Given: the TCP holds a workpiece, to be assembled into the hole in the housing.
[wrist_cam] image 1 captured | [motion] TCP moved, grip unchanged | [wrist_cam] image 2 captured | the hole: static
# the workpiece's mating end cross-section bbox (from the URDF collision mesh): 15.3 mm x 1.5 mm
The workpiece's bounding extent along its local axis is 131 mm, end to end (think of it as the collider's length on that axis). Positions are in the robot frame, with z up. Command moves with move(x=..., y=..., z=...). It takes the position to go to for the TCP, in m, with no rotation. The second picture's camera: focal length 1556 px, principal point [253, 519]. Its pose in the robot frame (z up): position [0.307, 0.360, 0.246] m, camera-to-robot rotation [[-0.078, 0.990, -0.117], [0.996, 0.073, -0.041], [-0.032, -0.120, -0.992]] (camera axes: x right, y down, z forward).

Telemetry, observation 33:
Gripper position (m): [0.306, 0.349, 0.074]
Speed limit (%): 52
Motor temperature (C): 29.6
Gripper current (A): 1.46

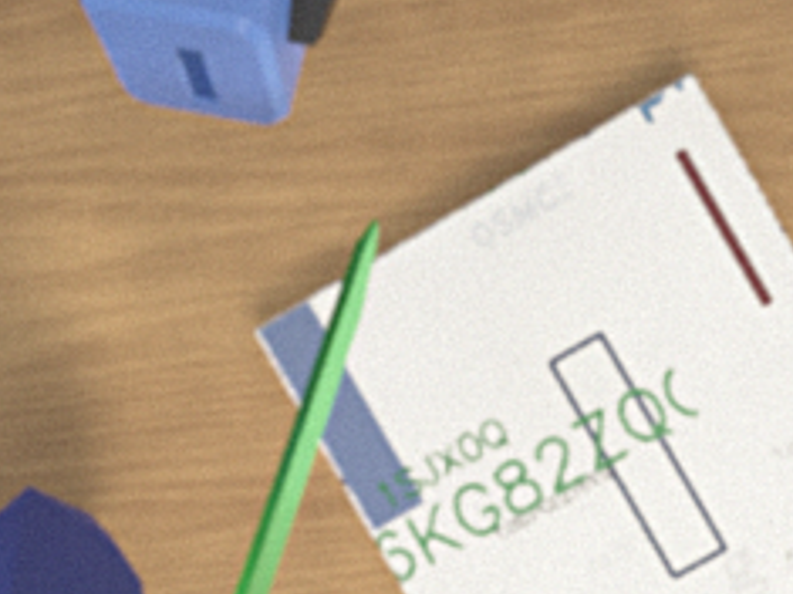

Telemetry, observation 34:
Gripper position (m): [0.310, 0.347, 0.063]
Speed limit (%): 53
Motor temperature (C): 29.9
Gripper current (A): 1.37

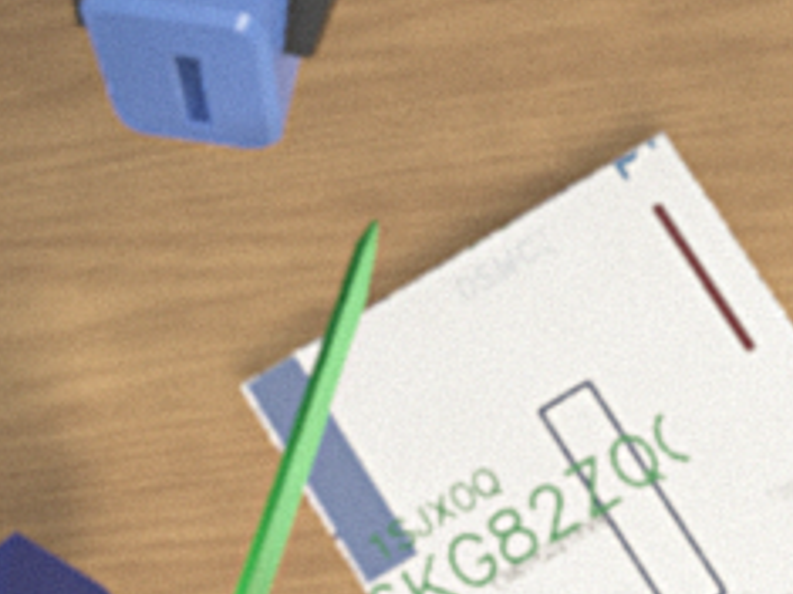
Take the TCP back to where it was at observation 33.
move(x=0.306, y=0.349, z=0.074)

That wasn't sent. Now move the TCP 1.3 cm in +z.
move(x=0.310, y=0.347, z=0.076)
